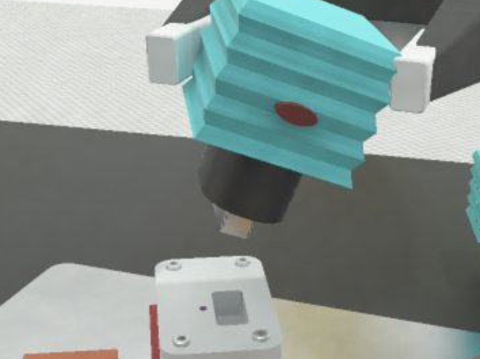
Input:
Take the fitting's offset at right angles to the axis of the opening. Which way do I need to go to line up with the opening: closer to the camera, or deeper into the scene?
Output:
Deeper into the scene.
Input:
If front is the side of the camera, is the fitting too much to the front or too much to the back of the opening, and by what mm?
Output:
Too much to the front, 3.2 mm.
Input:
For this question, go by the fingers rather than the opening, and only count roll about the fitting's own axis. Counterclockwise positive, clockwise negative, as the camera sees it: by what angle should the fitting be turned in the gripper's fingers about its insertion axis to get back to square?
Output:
-30°
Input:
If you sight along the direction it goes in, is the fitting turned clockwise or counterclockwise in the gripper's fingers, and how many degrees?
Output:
Counterclockwise, 30 degrees
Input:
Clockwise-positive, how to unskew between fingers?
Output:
+30°
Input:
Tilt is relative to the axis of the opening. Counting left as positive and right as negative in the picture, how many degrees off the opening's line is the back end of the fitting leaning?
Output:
-21°
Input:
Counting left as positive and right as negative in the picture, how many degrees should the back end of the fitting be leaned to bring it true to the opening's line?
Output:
21°
